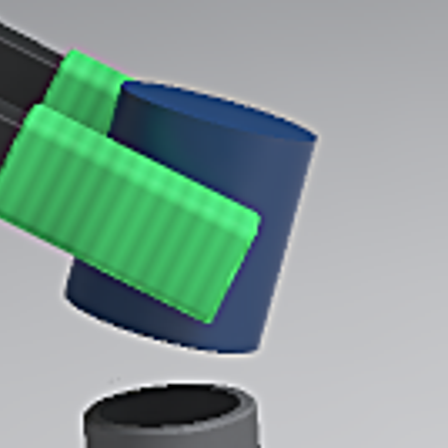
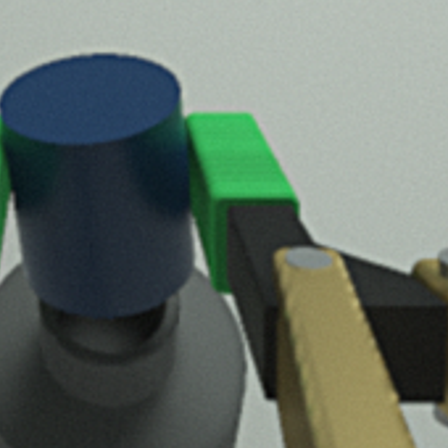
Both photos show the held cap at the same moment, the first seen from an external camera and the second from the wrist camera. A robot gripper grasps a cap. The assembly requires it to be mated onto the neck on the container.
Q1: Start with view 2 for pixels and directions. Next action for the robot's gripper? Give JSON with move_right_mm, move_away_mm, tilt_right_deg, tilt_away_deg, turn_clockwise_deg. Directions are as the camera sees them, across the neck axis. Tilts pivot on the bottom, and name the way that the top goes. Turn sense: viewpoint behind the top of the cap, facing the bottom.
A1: {"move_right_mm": 0.0, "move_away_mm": 0.3, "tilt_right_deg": 6, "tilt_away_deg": -19, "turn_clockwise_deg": 0}
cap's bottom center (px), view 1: (161, 321)
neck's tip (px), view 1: (169, 406)
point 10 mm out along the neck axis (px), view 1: (163, 331)
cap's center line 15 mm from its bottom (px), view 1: (191, 211)
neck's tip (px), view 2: (108, 297)
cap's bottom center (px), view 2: (108, 258)
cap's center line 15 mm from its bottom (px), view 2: (98, 175)
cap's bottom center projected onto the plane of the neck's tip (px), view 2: (108, 299)
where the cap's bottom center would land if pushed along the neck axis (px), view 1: (167, 406)
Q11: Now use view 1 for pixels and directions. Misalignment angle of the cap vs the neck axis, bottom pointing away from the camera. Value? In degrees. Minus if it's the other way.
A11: -3
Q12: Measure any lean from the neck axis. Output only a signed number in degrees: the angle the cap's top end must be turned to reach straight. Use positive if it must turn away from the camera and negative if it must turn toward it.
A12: -3
